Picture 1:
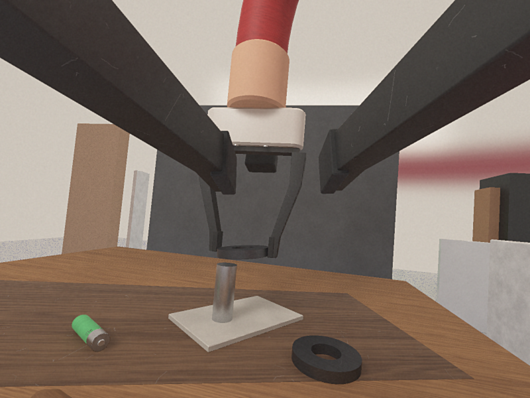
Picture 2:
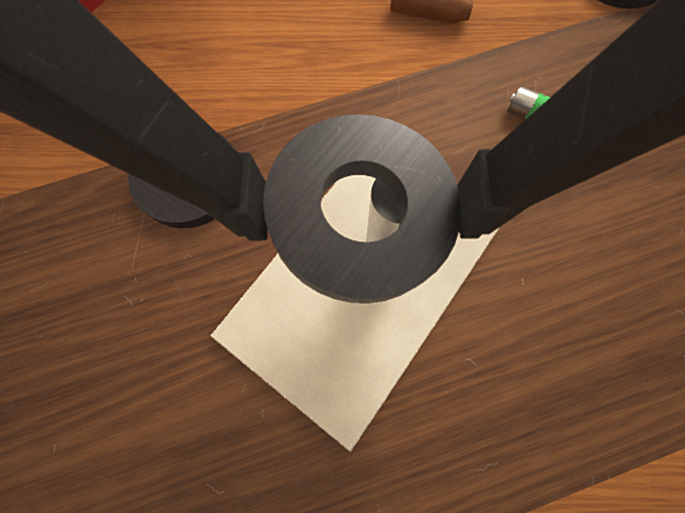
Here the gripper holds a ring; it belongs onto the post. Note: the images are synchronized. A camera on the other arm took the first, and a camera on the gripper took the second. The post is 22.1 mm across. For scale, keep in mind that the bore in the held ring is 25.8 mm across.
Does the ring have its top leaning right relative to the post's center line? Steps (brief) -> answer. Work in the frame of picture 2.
Leading end at (360, 211)
10 mm back along its center line: (365, 198)
If it were straight, that would be at (361, 198)
The difference has a component of 3.7 px right
At about 3.45 px/mm, that's 3.7 / 3.45 = 1.1 mm
Its top leans asin(1.1 / 10) = 6° that way, so its leading end points left
So: Yes
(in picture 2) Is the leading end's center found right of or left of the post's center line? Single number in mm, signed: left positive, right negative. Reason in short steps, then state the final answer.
Leading end at (360, 211), post at (402, 194)
Gap along the axis ≈ 9.7 mm
Pushed straight on, it lands at (360, 222)
Its miss has a component of 36.3 px left
Scale that way ≈ 2.9 px/mm
Offset = 36.3 / 2.9 = 12.5 mm
So: 12.5
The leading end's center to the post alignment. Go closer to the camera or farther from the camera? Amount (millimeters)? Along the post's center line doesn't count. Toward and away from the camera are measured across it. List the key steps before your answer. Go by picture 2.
Picture 2: leading end at (360, 211), post at (402, 194)
Picture 1: leading end at (243, 255), post at (226, 264)
Let g be the gap along the axis, d the offset away from picture 2's camera, and s the offset to the right in picture 2
s ≈ -12.5 mm
In picture 2 it looks -8.6 mm out along the axis: 0.44 g + 0.89 d + 0.1 s = -8.6
In picture 1 it looks 10.6 mm out along the axis: 0.98 g - 0.17 d + 0.09 s = 10.6
Solving: g = 9.7 mm, d = -13.1 mm
So: 13.1 mm farther
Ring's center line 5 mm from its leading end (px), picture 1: (243, 251)
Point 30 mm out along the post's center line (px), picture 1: (229, 237)
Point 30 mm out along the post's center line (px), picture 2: (416, 146)
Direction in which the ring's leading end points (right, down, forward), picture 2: [-0.09, 0.27, 0.96]
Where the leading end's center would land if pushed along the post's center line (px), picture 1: (242, 264)
